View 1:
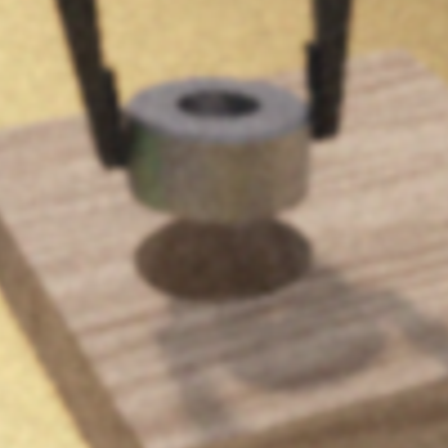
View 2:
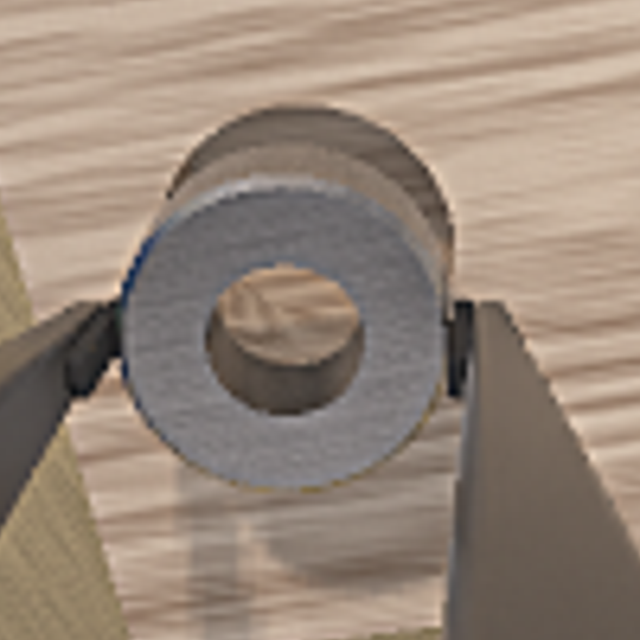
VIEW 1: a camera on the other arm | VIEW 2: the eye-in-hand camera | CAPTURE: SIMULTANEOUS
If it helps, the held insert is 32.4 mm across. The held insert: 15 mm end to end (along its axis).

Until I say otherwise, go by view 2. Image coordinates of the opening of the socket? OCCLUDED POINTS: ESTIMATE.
[307, 247]

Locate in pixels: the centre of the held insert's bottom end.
[292, 296]

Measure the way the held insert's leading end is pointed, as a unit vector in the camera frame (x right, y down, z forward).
[-0.08, -0.31, 0.95]

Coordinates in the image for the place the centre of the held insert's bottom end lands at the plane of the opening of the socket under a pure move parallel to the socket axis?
[307, 247]

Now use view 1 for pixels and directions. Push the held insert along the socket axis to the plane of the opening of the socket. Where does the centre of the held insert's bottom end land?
[223, 255]

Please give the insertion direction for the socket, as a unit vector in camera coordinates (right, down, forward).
[-0.02, 0.79, 0.62]

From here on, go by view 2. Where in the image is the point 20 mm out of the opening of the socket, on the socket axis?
[285, 318]

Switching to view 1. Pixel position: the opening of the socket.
[224, 255]

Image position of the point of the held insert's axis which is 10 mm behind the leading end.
[218, 132]

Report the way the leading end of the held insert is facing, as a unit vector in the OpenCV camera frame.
[-0.07, 0.85, 0.52]

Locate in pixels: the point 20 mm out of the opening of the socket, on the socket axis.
[217, 156]

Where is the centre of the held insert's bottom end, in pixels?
[218, 186]

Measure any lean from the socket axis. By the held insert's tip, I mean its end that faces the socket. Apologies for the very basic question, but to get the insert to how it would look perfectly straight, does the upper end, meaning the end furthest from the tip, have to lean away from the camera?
No

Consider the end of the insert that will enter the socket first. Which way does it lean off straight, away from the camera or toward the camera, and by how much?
Toward the camera, 6°

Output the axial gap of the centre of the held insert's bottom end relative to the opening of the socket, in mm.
14.2
